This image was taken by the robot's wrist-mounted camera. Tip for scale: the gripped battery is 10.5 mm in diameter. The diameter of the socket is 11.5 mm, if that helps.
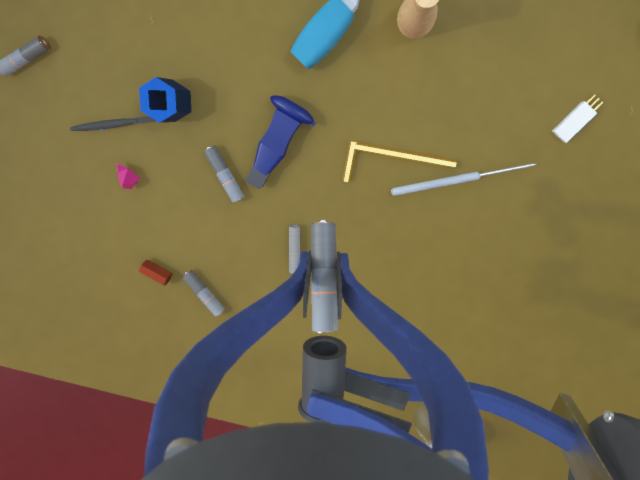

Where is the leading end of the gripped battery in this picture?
[325, 331]

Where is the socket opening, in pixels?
[324, 347]

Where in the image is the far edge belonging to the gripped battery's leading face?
[325, 329]

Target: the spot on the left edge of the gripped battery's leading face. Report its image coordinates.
[312, 331]

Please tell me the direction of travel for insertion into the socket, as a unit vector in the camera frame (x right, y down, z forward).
[-0.03, 0.95, 0.31]

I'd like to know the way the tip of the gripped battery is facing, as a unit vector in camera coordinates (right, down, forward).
[0.02, 0.99, -0.11]

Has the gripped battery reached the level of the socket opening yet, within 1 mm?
No

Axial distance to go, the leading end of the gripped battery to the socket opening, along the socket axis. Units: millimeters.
9.1 mm

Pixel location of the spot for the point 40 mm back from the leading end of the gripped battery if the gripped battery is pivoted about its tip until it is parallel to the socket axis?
[328, 237]

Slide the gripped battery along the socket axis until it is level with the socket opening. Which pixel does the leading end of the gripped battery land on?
[324, 350]

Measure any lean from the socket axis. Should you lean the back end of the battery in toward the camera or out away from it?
toward

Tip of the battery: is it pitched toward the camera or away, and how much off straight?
Toward, 24°
